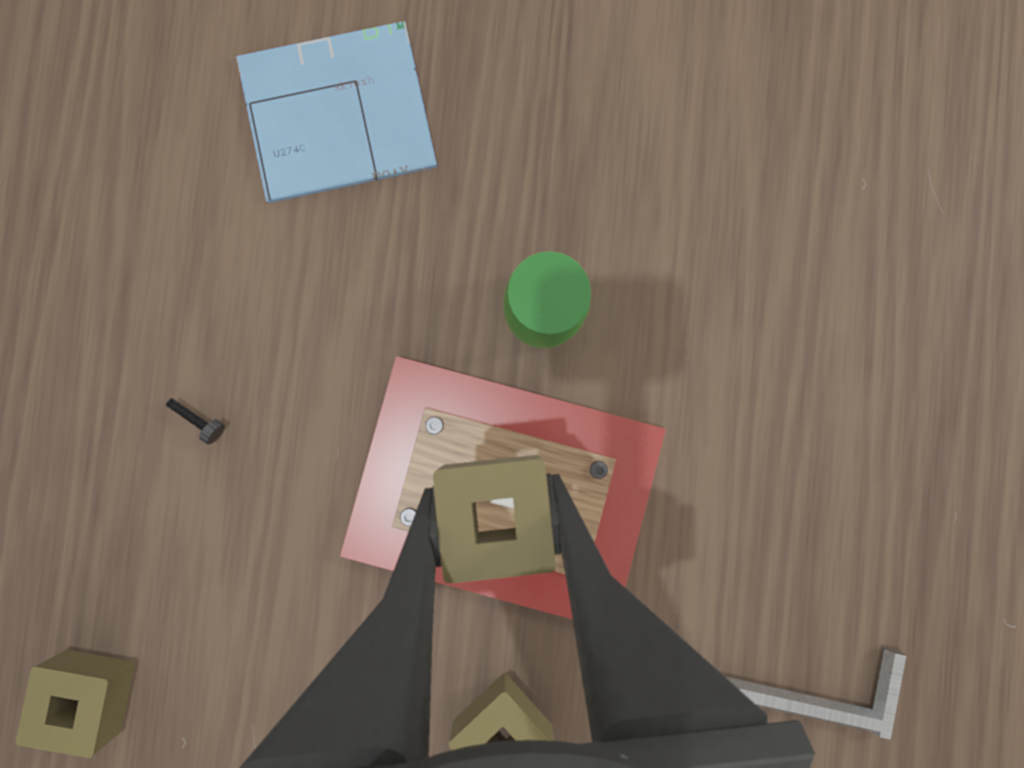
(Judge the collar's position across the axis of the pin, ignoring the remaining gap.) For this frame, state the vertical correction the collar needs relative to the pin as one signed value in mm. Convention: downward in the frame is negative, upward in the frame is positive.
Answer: -0.9 mm
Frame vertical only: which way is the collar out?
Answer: Toward the top
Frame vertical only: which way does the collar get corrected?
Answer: Toward the bottom
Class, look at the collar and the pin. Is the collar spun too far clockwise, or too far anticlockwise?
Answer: anticlockwise
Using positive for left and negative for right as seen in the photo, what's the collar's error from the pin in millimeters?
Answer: +2.7 mm
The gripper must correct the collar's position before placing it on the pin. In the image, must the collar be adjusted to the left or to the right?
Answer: To the right
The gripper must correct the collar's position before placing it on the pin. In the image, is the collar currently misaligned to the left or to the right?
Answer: To the left
